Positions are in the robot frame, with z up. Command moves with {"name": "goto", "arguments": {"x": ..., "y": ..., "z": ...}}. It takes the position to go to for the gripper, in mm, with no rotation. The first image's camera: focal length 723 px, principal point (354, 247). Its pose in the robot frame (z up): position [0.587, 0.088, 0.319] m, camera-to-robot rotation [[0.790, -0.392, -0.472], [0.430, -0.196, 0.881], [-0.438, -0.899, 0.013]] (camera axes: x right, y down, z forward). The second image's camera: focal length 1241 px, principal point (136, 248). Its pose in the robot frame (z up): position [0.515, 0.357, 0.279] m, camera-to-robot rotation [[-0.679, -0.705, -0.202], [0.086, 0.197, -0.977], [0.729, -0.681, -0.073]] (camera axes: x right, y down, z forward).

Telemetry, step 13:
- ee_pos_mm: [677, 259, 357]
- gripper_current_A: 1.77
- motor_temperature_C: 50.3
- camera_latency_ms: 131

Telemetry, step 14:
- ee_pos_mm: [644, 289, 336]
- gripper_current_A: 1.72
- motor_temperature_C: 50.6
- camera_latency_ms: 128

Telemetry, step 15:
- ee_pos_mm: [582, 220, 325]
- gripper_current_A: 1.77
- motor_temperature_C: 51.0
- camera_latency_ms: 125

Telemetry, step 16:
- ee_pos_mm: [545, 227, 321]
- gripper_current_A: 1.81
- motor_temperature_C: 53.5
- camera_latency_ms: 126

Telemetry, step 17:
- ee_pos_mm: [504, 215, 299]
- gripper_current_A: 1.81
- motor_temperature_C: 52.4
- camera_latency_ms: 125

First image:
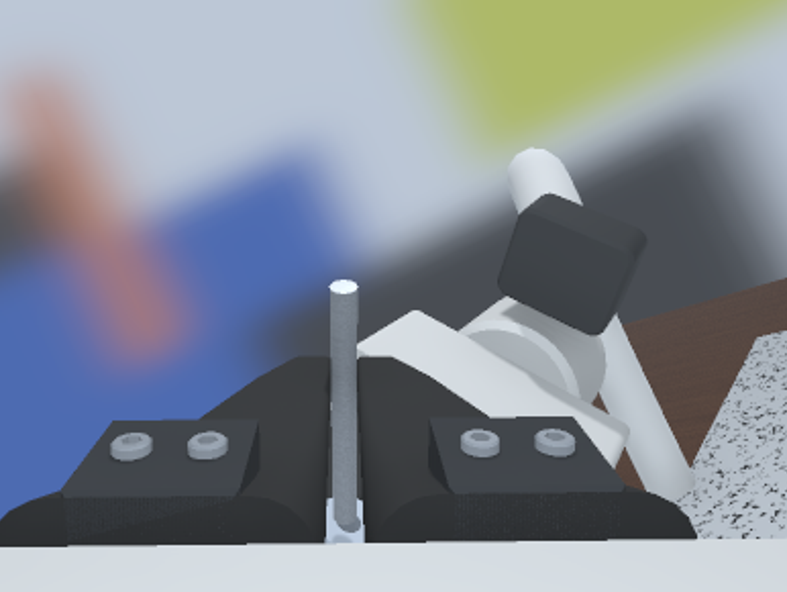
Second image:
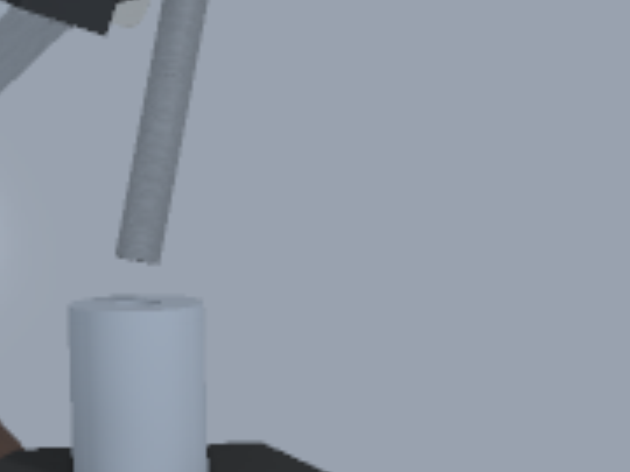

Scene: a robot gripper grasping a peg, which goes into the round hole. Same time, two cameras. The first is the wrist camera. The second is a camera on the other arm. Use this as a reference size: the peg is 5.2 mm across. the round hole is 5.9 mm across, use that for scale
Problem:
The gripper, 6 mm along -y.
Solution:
{"name": "goto", "arguments": {"x": 504, "y": 209, "z": 299}}
